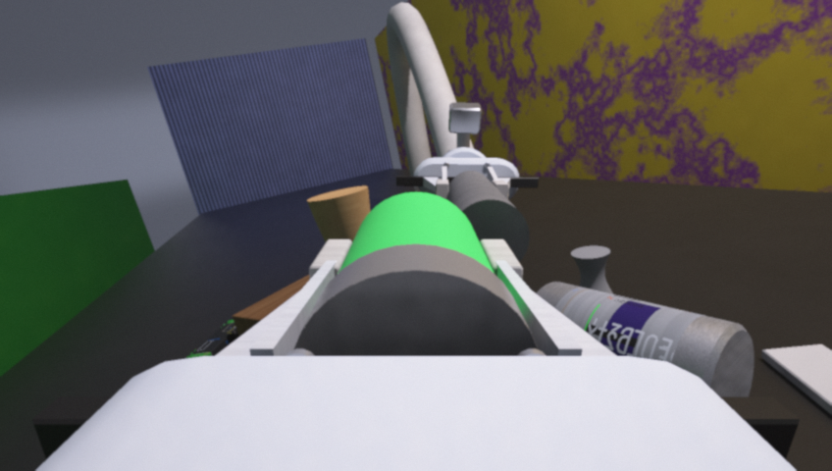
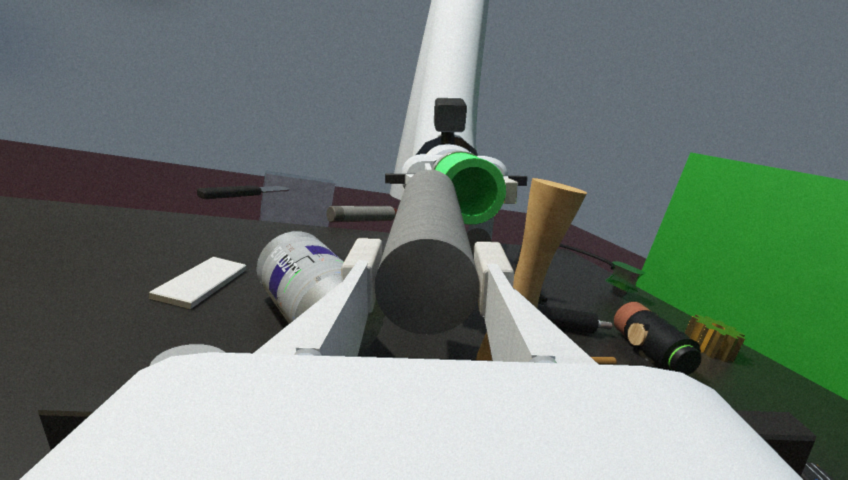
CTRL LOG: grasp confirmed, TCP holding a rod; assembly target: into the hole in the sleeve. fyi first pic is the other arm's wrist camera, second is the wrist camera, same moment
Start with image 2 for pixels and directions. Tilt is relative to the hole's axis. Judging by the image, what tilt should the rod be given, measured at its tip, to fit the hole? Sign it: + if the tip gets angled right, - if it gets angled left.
-4°
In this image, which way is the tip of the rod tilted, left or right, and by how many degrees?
Right, 4 degrees
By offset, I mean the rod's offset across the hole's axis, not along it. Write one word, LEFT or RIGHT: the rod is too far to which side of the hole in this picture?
LEFT
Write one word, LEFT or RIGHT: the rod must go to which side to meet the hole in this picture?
RIGHT
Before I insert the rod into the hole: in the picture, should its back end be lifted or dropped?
Lifted
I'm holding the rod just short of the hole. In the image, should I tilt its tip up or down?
Down
